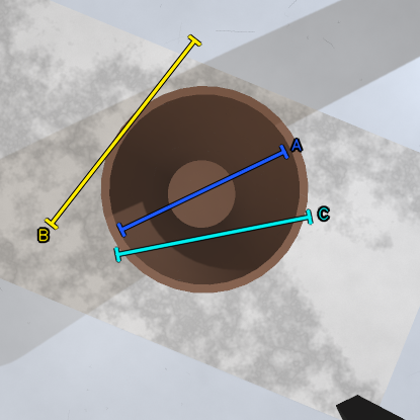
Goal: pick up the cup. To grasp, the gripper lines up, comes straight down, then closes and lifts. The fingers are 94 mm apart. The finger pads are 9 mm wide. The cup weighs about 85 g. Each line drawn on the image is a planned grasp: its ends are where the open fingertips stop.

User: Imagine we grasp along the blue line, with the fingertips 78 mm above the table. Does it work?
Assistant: Yes
